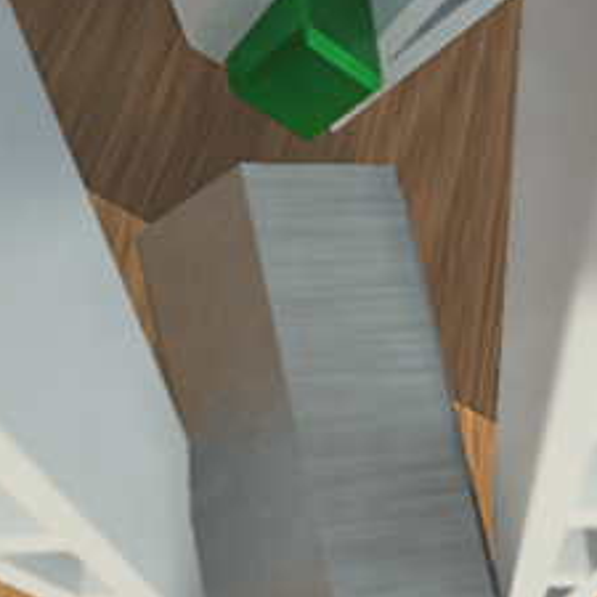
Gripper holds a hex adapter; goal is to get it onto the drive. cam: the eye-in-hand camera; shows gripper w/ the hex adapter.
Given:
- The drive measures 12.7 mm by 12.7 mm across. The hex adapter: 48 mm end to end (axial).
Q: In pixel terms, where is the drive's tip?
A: (308, 95)

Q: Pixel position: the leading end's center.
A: (281, 230)

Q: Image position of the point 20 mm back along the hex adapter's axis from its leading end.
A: (319, 404)

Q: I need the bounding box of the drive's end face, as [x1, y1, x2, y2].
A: [239, 42, 376, 143]

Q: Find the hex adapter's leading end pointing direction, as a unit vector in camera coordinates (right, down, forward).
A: [-0.22, -0.96, 0.16]

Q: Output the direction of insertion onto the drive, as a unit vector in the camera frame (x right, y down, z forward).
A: [-0.14, -0.93, 0.35]

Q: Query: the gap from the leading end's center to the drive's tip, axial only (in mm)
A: 15.1

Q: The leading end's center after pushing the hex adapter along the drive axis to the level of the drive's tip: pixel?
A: (268, 121)

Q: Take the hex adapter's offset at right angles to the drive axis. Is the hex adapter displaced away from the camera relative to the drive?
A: Yes

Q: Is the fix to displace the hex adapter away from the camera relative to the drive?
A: No

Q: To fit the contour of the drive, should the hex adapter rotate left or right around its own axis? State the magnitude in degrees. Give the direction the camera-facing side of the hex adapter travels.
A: 29° right

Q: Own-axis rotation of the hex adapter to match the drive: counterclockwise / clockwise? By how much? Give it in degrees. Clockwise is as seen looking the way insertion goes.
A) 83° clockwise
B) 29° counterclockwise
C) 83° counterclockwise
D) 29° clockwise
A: D

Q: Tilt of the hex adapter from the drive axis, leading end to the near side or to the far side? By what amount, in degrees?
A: 11° to the near side
